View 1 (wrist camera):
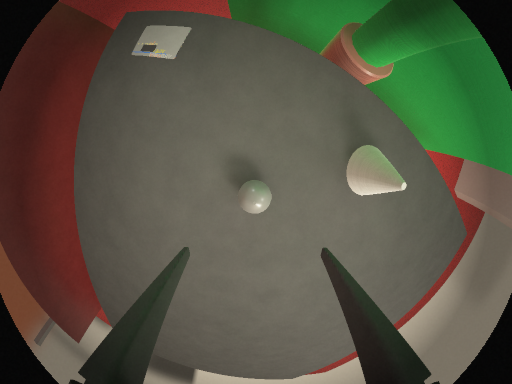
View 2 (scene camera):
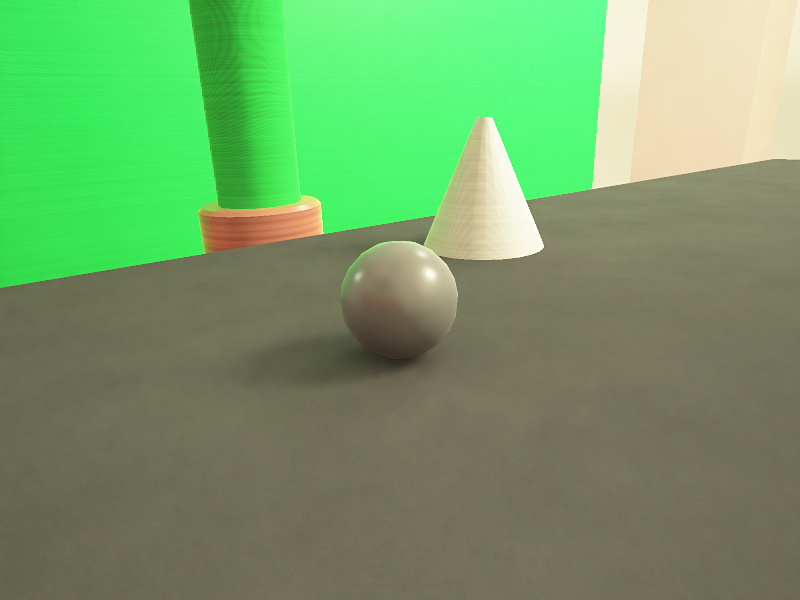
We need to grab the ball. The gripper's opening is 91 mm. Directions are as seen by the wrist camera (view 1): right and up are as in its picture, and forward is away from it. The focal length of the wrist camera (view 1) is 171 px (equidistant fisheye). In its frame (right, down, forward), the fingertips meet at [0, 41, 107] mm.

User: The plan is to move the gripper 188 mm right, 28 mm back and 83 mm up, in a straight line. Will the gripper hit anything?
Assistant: No

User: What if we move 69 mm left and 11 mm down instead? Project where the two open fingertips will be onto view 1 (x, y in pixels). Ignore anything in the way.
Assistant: [120, 252] and [221, 268]

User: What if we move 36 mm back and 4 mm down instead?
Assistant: [166, 279] and [344, 280]

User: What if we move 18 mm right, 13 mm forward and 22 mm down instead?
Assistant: [220, 272] and [333, 269]

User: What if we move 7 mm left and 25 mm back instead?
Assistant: [163, 263] and [326, 267]

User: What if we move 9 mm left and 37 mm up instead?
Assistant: [174, 197] and [311, 198]

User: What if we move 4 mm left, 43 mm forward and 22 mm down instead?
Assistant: [203, 257] and [299, 258]

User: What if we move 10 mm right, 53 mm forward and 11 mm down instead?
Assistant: [219, 244] and [310, 244]

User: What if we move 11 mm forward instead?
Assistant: [194, 246] and [316, 247]
